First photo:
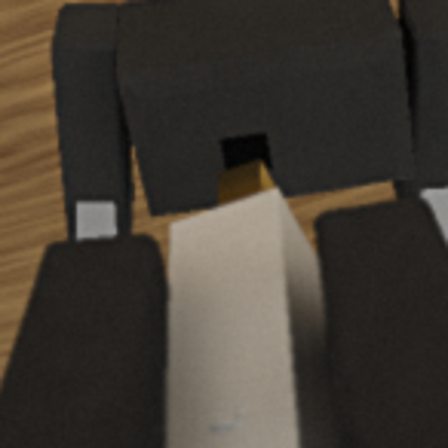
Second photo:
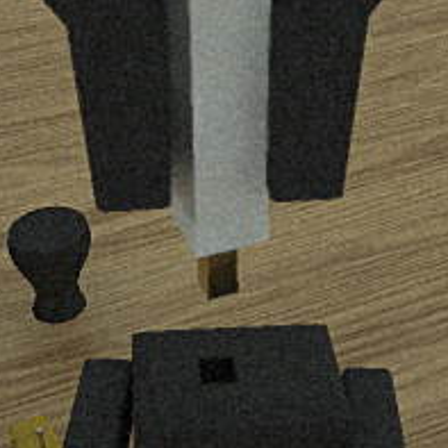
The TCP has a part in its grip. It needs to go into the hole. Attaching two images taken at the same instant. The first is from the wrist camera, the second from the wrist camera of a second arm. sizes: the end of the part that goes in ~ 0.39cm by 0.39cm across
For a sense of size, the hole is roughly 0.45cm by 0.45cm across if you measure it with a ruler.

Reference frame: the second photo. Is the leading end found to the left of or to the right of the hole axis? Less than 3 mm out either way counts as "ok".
ok
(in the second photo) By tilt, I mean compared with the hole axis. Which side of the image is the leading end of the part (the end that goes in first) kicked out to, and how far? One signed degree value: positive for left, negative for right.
-2°
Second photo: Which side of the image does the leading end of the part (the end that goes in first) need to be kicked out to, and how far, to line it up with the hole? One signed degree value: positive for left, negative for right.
2°
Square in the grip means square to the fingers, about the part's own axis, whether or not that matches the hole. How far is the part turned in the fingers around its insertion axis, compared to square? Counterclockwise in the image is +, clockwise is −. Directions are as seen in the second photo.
15°
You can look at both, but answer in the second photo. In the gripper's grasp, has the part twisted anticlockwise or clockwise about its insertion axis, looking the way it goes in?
Anticlockwise
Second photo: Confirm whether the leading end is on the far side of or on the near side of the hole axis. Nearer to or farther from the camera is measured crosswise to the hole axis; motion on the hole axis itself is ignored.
Far side
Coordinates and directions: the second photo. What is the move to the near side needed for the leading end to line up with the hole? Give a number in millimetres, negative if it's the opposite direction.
4
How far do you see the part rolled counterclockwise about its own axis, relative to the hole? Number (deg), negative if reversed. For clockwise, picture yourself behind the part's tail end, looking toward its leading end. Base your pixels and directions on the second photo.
15
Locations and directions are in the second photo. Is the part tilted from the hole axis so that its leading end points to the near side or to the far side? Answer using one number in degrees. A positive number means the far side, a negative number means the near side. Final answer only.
0
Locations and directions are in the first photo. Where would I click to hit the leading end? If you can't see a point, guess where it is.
[247, 182]
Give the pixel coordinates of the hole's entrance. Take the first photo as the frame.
[246, 154]
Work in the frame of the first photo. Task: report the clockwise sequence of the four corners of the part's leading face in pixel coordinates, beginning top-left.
[217, 173], [260, 158], [278, 191], [236, 205]
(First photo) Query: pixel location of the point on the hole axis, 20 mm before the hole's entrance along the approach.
[262, 294]
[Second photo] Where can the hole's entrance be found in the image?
[217, 370]
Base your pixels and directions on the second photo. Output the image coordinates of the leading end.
[217, 287]
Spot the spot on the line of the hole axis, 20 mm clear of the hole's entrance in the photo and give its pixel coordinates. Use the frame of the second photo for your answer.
[222, 236]
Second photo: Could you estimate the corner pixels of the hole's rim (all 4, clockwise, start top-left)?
[198, 358], [233, 357], [237, 382], [201, 384]
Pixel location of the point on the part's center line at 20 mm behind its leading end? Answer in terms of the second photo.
[215, 147]
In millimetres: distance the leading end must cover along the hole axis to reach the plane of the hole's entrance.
10 mm
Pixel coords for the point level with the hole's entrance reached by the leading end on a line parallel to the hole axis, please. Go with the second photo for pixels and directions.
[215, 348]
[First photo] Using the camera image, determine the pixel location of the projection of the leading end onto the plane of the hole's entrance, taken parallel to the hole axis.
[241, 120]
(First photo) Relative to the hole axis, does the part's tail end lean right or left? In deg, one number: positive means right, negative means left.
-2
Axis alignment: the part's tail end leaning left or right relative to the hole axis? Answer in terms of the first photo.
Left
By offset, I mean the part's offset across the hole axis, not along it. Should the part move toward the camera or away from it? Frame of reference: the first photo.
away
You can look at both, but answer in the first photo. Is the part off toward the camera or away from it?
toward
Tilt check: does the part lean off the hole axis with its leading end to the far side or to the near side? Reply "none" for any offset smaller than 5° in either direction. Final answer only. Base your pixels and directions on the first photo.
none
